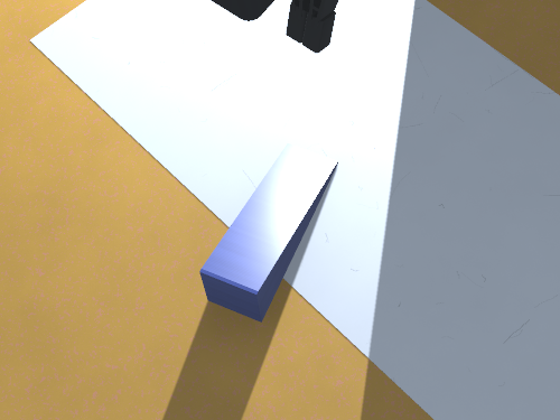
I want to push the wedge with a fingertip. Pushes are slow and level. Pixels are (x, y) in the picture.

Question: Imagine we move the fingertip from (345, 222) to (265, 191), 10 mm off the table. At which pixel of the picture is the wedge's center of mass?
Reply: (262, 241)

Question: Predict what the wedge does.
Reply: It slides, and turns counterclockwise by about 40° (seen from above).
